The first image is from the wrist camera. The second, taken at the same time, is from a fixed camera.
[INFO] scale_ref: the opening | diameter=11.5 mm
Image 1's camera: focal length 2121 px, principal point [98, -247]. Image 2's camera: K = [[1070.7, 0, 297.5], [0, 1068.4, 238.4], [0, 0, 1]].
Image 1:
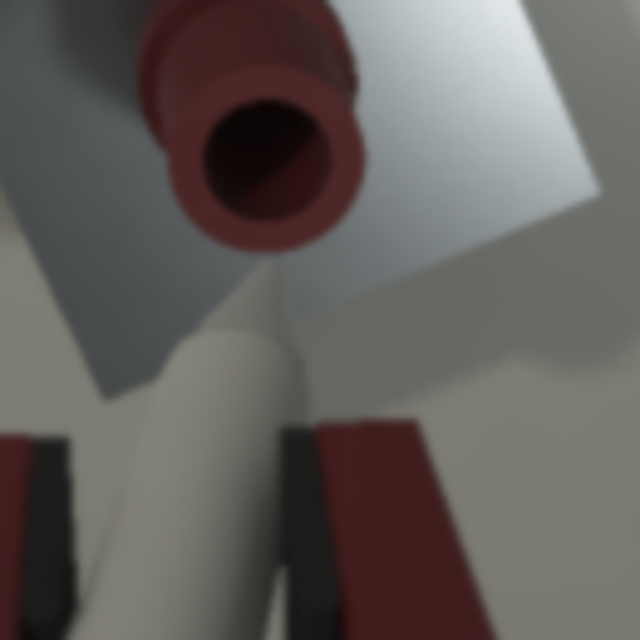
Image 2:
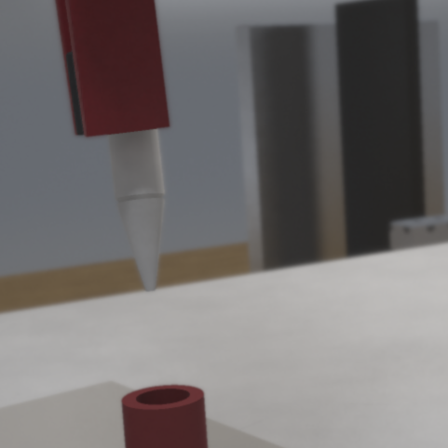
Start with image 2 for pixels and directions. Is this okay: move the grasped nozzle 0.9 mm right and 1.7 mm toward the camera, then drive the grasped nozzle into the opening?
No. Tilt the grasped nozzle's tail end 2 deg right and 12 deg toward the camera, pivoting on its tip. Then make that move, and slide it straight in.
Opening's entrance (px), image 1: [266, 160]
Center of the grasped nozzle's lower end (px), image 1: [269, 275]
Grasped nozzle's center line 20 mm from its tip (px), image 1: [235, 399]
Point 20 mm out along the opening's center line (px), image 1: [289, 253]
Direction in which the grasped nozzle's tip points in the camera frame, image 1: [0.20, -0.19, 0.96]
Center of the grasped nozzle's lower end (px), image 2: [150, 291]
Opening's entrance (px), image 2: [162, 396]
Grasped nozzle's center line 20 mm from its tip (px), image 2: [140, 197]
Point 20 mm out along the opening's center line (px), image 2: [156, 304]
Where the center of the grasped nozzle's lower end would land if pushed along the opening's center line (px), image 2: [158, 394]
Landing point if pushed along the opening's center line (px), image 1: [246, 168]
